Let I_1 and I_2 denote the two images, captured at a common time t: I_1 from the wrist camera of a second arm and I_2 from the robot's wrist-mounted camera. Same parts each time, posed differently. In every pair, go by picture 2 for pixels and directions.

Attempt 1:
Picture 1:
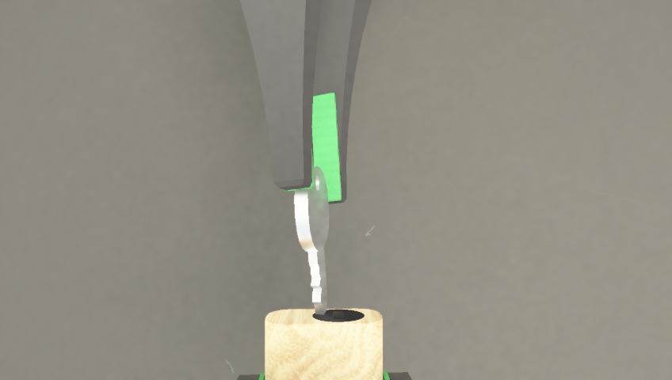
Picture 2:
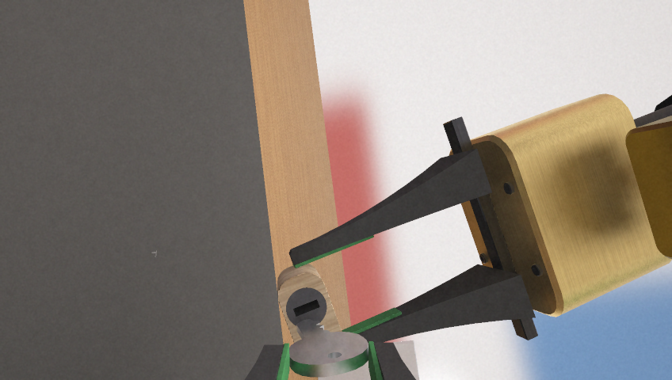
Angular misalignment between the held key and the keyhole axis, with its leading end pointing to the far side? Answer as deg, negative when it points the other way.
-3
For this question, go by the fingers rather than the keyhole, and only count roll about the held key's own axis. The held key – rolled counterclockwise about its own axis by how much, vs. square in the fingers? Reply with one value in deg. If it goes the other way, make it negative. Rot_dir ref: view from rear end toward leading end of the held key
6

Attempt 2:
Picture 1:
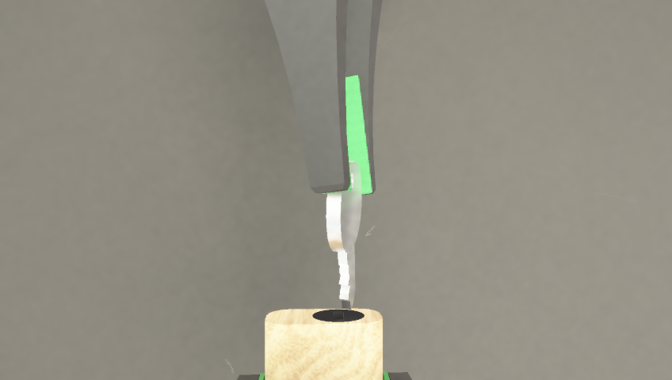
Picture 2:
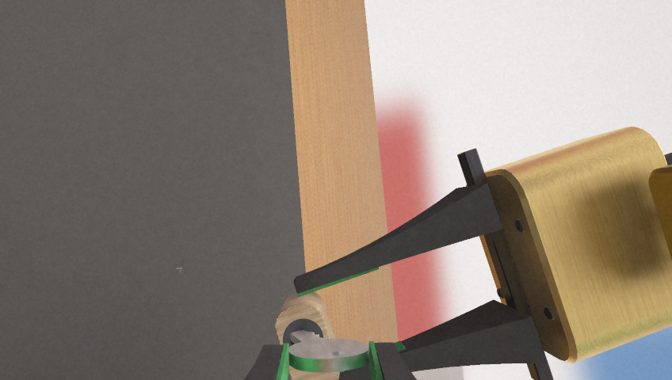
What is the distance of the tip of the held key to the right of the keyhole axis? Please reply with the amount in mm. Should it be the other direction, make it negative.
-1.4
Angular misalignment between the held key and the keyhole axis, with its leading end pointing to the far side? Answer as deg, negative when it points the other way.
8
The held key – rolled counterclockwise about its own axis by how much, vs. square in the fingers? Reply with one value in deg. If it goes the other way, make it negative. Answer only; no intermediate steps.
1

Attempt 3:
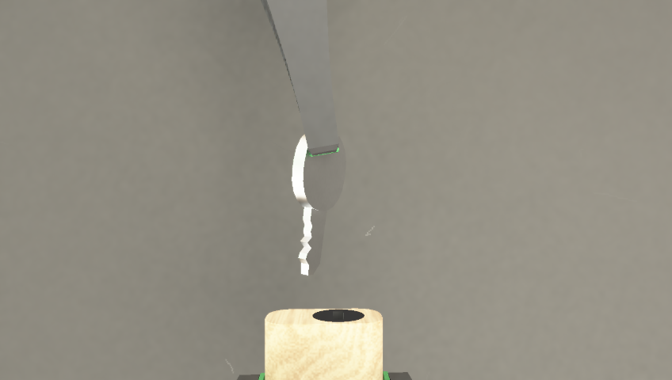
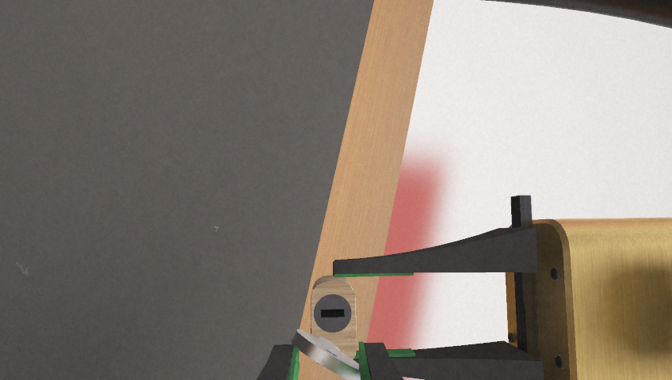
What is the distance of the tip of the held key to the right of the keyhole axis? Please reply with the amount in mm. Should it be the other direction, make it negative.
-1.8
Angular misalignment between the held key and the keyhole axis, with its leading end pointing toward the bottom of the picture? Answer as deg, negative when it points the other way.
8
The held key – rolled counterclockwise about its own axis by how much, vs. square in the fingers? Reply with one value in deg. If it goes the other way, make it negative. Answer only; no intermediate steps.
-31
